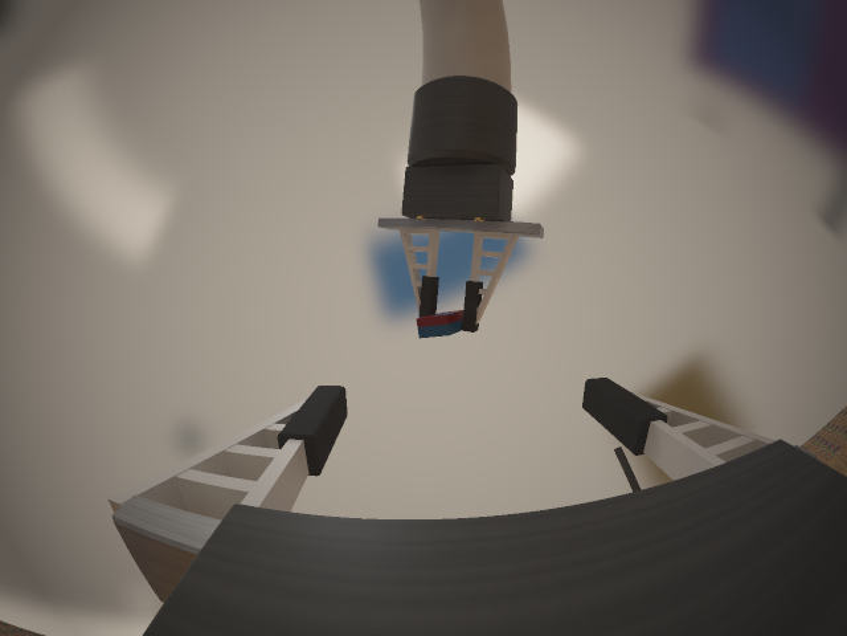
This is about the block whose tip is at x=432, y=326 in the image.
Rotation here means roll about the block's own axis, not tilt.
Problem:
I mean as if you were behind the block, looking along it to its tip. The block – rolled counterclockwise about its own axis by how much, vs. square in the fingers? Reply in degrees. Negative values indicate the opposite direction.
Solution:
-15
